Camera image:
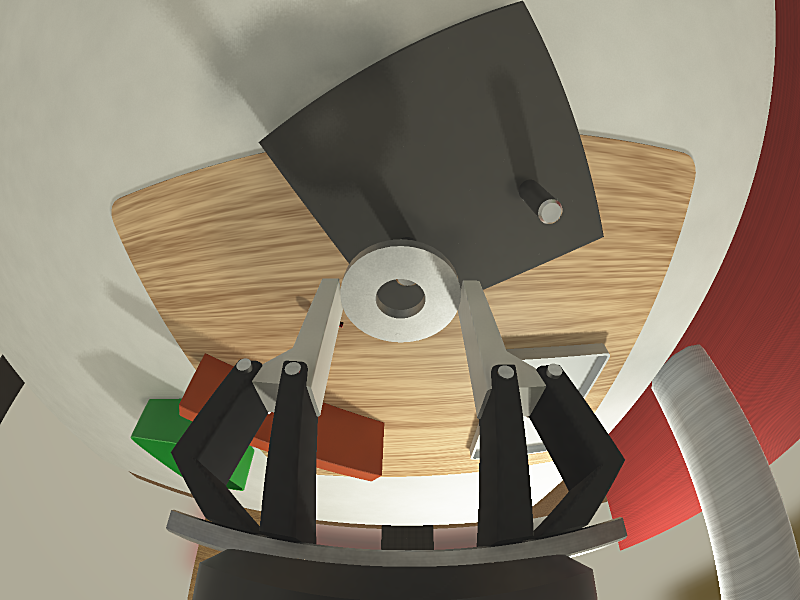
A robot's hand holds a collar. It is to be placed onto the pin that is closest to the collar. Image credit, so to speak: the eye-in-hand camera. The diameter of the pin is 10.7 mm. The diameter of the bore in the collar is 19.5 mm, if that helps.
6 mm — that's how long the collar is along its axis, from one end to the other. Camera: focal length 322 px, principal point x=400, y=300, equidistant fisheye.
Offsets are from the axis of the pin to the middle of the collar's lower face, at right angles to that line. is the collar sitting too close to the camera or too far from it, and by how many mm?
too far from the camera, 2.6 mm

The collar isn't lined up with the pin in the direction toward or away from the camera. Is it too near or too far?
Too far
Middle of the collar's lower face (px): x=400, y=291
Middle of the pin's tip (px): x=407, y=277
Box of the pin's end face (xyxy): [397, 268, 418, 285]
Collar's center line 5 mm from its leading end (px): x=400, y=298
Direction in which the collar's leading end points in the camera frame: [0.01, -0.62, 0.79]

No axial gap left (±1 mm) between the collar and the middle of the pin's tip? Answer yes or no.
No
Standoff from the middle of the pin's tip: 6.2 mm
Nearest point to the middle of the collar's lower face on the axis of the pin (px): x=407, y=285
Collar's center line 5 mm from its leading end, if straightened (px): x=400, y=298
